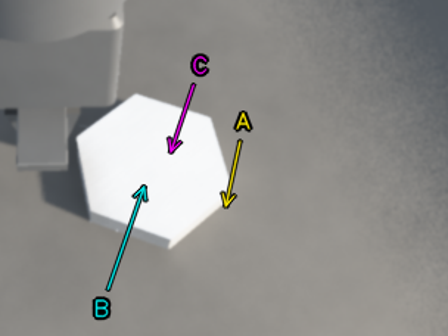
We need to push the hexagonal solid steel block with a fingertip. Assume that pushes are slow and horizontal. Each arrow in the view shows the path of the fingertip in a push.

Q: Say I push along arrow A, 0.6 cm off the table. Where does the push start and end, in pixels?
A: From [240, 141] to [226, 205]

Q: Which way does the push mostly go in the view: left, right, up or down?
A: down

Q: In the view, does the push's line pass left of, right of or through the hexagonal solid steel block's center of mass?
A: Right of it

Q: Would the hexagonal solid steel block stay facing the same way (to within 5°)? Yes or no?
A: No
